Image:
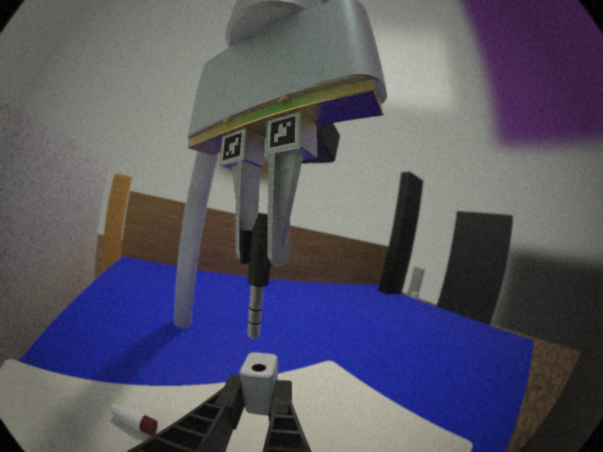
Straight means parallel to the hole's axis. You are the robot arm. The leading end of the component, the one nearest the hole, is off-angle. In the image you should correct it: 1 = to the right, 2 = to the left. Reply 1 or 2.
1

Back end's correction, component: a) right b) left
b

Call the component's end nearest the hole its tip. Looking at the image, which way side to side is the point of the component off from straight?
Left

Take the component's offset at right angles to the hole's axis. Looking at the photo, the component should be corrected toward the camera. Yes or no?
No

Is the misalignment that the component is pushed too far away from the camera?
No

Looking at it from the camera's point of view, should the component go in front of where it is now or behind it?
behind

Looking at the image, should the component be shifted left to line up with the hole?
No

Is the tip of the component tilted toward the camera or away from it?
away
